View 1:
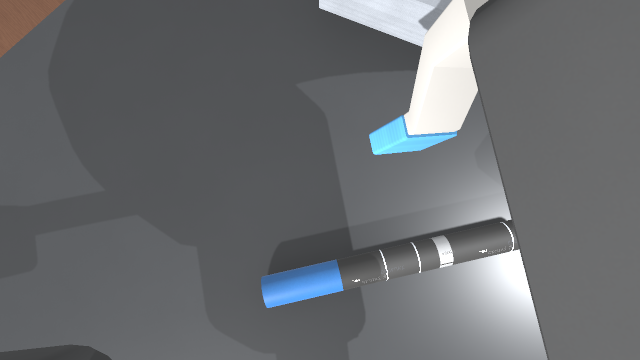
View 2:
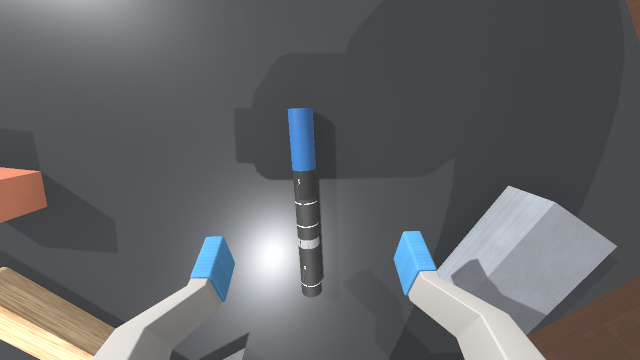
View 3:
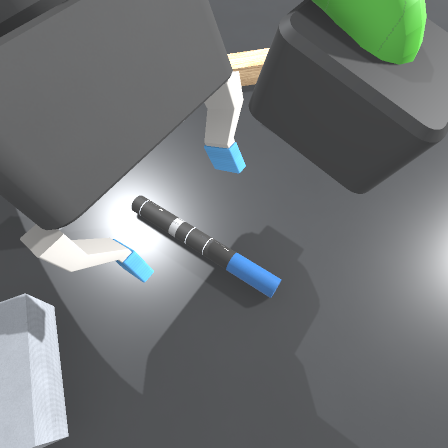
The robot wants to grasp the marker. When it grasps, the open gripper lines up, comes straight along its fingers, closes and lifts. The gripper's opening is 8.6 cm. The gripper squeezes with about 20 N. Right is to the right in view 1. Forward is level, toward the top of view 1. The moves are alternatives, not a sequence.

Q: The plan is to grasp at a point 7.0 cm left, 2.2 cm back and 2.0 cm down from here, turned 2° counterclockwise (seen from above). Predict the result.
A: The fingers miss it, and close on air.

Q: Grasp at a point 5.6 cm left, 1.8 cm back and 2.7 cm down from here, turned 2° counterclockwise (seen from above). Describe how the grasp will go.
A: The fingers miss it, and close on air.

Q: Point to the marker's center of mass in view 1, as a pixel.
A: [394, 262]

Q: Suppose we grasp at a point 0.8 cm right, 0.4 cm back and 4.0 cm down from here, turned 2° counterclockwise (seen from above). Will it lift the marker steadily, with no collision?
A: No

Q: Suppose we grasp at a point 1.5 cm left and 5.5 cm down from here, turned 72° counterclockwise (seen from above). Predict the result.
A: A finger hits the marker on the way in.

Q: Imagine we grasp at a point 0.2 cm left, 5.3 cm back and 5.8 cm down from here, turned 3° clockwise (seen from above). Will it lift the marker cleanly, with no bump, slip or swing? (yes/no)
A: no
